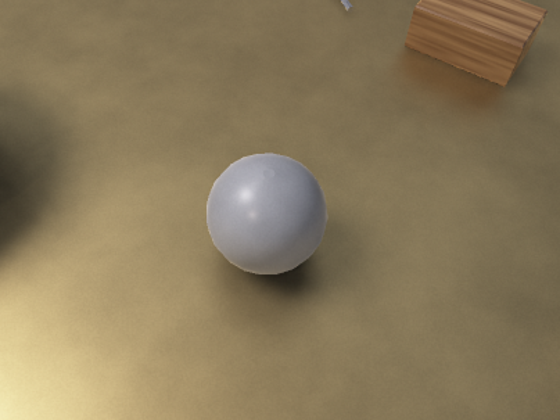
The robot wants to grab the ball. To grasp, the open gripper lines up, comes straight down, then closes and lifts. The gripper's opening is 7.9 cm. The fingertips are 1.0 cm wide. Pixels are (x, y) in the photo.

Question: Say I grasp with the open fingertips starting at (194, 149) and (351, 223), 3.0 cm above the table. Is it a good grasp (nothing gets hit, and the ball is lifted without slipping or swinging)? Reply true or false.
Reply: true
